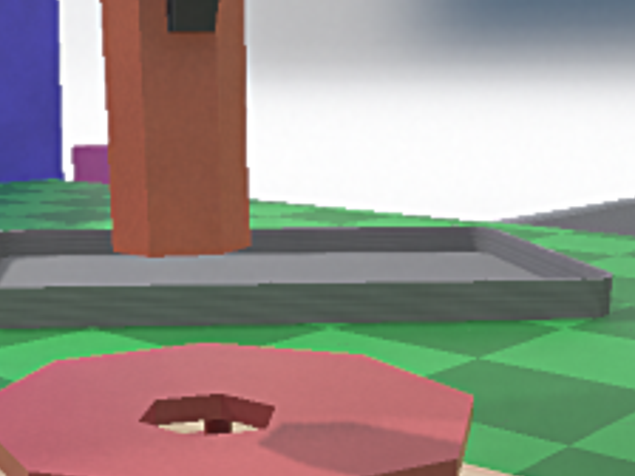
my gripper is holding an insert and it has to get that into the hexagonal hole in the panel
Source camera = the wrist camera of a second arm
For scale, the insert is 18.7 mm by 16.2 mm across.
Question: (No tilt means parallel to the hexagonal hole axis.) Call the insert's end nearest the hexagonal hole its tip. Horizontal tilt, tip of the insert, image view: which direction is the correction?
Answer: Left
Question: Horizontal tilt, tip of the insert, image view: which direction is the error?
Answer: Right
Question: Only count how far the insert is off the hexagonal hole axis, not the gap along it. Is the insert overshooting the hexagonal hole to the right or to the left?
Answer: left
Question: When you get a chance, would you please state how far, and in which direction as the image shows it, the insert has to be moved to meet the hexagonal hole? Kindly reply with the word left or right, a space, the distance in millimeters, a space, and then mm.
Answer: right 3.6 mm
